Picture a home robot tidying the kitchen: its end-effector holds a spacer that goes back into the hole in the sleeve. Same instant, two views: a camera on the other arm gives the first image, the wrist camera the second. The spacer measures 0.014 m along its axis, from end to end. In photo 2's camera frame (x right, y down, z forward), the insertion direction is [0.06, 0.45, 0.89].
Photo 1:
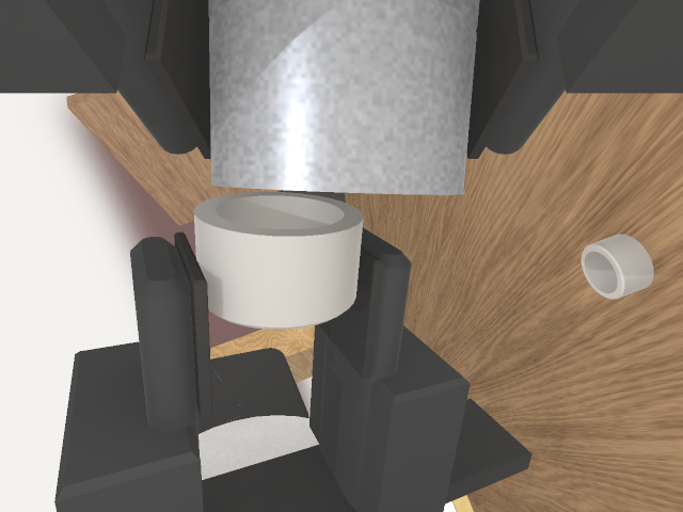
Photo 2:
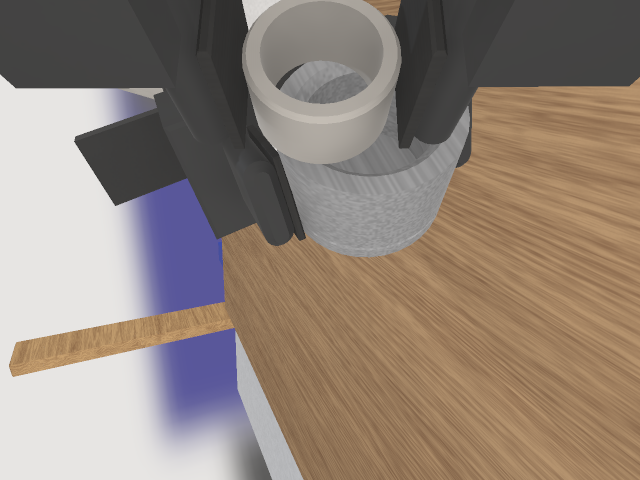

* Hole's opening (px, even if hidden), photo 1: (337, 188)
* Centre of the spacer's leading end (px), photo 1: (280, 210)
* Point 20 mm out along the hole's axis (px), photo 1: (333, 307)
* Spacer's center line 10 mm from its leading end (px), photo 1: (279, 269)
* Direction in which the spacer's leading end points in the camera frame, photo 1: [0.07, -0.93, -0.35]
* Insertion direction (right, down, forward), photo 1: [0.04, -0.98, -0.17]
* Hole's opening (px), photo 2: (369, 111)
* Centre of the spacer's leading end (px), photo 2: (321, 103)
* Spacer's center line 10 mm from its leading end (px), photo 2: (321, 68)
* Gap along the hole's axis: 3.6 mm
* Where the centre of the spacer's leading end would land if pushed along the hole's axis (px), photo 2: (322, 116)
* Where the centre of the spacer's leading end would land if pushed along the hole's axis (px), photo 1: (281, 187)
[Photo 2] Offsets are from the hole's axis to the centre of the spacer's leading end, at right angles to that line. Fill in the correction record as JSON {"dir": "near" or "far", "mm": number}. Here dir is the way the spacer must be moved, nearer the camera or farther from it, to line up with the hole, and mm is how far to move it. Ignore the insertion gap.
{"dir": "far", "mm": 1.1}
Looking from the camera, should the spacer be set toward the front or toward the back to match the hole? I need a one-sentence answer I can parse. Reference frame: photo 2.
It should be set toward the back.
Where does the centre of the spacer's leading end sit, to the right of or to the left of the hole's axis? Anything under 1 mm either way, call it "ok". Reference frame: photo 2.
Left
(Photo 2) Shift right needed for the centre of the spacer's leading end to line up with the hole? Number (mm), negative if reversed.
9.3
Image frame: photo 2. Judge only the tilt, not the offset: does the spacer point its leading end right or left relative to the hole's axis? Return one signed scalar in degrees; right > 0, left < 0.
-3
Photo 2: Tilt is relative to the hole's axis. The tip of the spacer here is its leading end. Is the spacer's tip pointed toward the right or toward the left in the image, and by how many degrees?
Toward the left, 3°
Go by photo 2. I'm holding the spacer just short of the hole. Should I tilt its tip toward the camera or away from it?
Toward the camera.
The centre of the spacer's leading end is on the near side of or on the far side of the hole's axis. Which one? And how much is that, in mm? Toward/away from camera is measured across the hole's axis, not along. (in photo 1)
2.7 mm to the near side
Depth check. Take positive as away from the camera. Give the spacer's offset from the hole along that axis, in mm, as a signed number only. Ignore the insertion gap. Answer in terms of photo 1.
-2.7
